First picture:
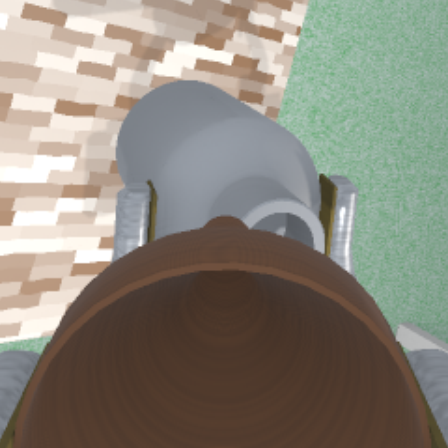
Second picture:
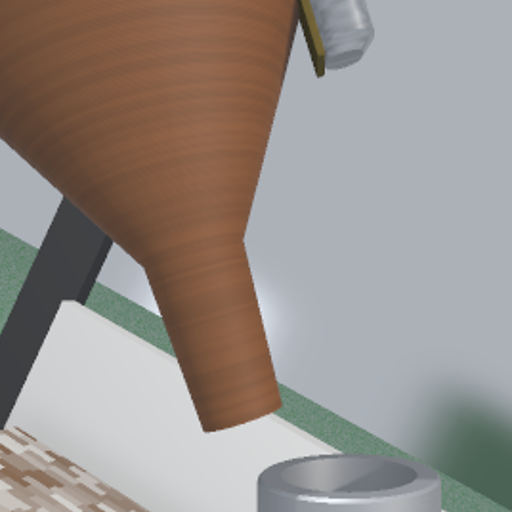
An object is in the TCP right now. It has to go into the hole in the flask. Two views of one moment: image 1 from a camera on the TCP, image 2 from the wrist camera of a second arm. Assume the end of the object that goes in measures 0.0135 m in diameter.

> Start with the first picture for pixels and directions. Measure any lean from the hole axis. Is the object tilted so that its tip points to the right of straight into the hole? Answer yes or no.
yes

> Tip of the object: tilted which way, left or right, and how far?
17° to the right

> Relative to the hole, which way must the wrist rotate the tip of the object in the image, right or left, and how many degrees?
Left, 17 degrees

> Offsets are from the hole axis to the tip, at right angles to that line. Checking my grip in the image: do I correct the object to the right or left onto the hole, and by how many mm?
Right, 13.7 mm

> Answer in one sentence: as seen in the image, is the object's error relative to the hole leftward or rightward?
Its error is leftward.

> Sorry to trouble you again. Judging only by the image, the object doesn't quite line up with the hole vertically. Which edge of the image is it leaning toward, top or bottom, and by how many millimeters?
Top, 6.2 mm

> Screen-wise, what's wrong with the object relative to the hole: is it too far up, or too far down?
It's too far up on the screen.

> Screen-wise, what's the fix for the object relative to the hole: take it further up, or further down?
Take it further down on the screen.
